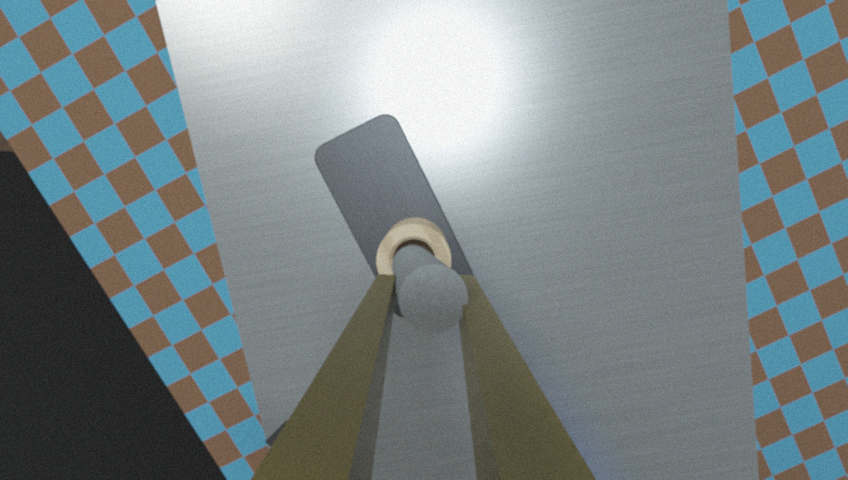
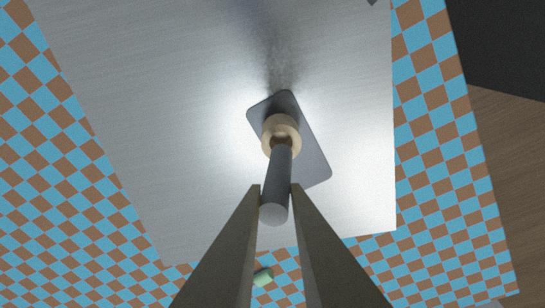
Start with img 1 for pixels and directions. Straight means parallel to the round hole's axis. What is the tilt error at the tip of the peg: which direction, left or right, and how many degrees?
Left, 6°

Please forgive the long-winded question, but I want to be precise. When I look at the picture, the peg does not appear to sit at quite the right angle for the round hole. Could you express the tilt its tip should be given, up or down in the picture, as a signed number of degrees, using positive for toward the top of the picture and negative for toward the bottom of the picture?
+5°

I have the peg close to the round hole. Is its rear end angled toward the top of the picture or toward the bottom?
Top

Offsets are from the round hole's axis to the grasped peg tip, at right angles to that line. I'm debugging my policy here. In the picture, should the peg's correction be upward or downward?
Downward

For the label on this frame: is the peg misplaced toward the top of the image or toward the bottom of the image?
Top

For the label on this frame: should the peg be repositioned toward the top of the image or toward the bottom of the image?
Bottom
